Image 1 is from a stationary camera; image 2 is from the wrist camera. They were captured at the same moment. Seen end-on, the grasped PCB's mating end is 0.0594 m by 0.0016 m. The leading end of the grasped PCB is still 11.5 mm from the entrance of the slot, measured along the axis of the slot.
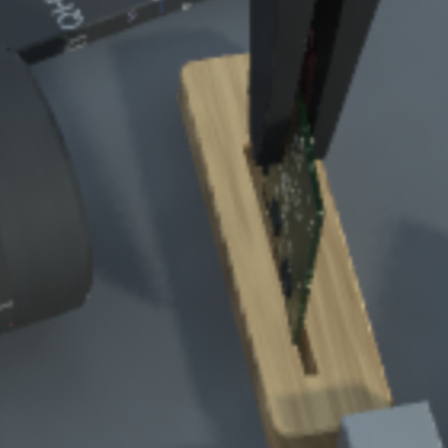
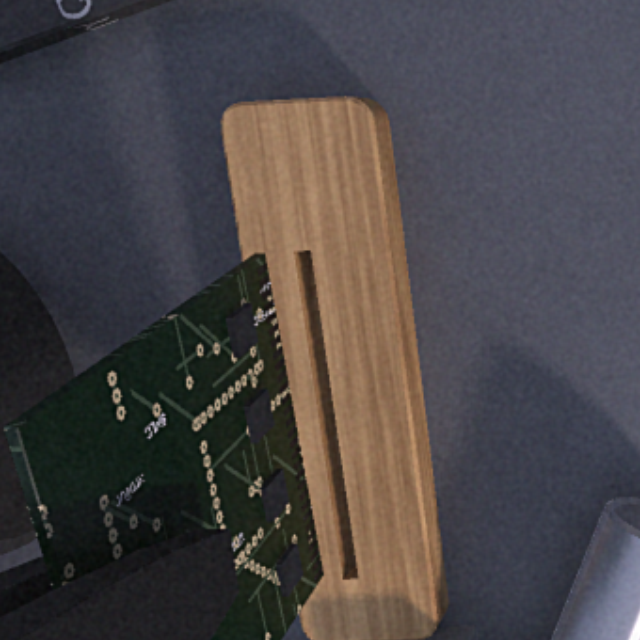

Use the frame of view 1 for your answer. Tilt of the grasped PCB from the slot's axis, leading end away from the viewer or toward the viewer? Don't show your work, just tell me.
Away
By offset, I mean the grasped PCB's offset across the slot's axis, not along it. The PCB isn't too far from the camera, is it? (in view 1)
Yes, it is.
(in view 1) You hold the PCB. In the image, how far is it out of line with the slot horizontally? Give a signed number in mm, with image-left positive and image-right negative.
+2 mm
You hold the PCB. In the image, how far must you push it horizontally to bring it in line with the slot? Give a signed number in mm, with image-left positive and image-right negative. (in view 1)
-2 mm
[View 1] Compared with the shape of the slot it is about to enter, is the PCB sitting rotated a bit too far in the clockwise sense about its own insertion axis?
Yes
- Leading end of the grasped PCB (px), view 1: [272, 215]
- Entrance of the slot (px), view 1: [279, 256]
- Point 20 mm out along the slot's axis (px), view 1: [285, 201]
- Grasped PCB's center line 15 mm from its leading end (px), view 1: [277, 185]
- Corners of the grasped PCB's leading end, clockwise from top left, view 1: [247, 95], [254, 95], [299, 341], [291, 342]
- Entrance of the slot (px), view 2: [327, 421]
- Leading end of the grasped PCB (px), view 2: [292, 424]
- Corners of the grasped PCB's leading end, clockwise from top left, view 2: [256, 258], [266, 258], [323, 569], [314, 569]
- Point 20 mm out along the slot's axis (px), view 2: [284, 453]
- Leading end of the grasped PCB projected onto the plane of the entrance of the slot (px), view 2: [316, 407]
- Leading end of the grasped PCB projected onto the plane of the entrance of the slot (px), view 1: [269, 246]
